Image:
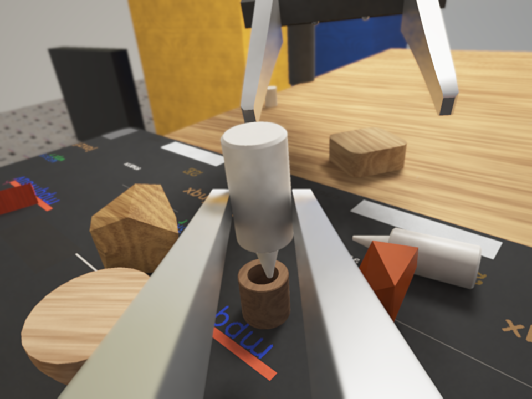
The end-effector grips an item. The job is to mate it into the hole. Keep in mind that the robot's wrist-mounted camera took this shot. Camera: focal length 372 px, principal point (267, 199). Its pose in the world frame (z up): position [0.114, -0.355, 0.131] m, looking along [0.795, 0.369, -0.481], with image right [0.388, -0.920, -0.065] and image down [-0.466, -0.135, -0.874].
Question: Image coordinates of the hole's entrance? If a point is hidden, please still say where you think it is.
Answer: (263, 273)
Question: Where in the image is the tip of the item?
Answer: (269, 275)
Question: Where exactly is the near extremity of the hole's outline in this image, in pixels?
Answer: (263, 284)
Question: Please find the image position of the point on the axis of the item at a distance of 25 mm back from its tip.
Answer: (264, 225)
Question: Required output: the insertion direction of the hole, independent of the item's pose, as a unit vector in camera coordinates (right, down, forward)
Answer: [0.06, 0.87, 0.48]
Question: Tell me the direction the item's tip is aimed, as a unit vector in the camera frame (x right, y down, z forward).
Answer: [0.09, 0.85, 0.52]
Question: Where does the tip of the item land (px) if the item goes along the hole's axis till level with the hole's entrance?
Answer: (271, 295)
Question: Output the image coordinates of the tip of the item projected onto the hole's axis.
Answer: (261, 255)
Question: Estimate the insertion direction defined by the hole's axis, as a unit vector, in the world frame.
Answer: [0.00, 0.00, -1.00]
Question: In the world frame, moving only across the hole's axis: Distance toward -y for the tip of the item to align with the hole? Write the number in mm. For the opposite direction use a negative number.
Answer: -8.7
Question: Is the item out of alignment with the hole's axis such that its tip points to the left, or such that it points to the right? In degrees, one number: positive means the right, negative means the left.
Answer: +2
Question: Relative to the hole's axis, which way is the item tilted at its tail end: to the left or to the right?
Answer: left
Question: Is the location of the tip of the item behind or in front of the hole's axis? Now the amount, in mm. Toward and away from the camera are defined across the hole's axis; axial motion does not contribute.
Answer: 13.9 mm in front
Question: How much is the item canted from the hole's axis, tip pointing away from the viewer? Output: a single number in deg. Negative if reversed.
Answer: +3
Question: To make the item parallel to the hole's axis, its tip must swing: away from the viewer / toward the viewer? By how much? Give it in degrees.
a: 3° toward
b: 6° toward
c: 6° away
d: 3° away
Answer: a
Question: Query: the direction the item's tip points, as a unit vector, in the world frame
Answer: [0.06, 0.00, -1.00]
